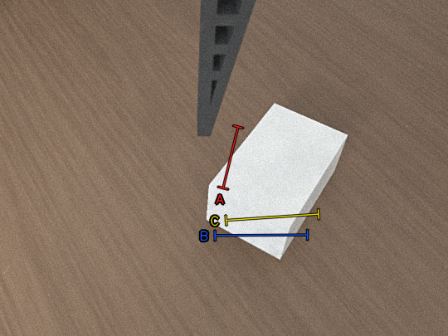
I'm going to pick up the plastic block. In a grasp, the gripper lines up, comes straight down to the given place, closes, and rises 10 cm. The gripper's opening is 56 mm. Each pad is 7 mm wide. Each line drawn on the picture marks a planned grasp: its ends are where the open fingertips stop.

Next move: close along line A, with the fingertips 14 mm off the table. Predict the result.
A finger hits the plastic block on the way in.
